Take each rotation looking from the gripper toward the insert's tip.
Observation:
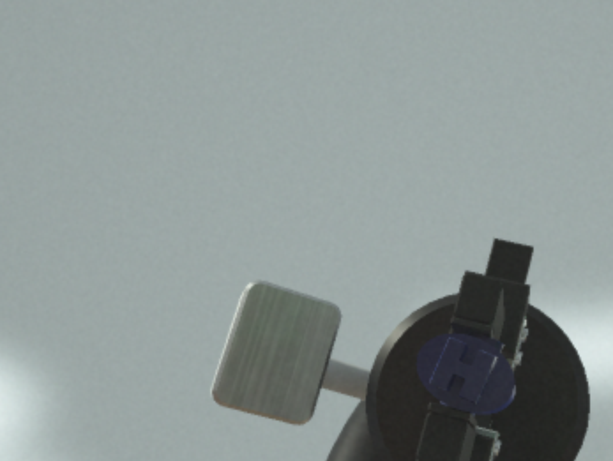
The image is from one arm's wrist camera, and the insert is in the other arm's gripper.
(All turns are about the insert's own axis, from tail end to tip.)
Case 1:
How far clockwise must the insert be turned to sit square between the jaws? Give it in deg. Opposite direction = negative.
+9.7
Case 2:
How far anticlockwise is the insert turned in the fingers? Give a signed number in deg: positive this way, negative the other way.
+9.7
